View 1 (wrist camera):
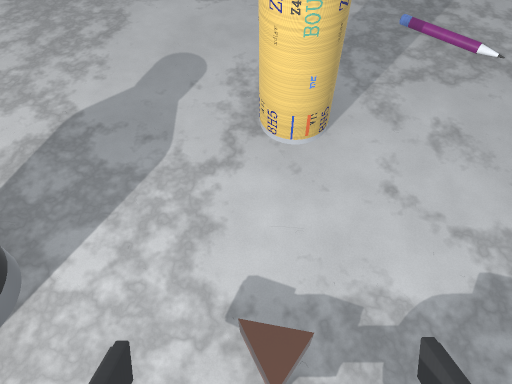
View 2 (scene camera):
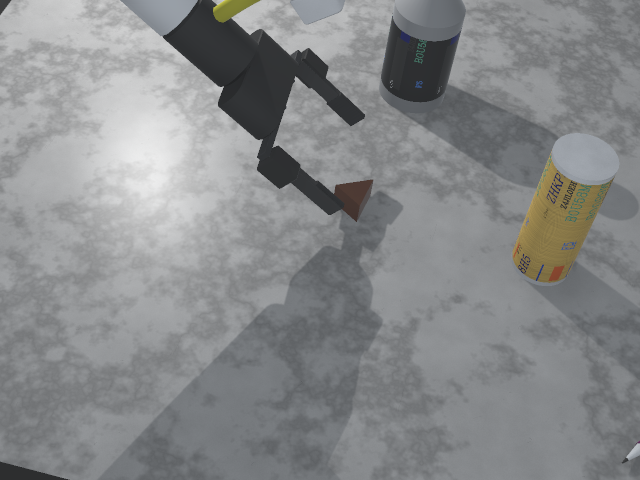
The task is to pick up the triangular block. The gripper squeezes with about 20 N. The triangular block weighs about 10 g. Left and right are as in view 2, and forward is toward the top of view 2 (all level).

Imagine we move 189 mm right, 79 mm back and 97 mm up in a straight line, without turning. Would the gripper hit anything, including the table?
No
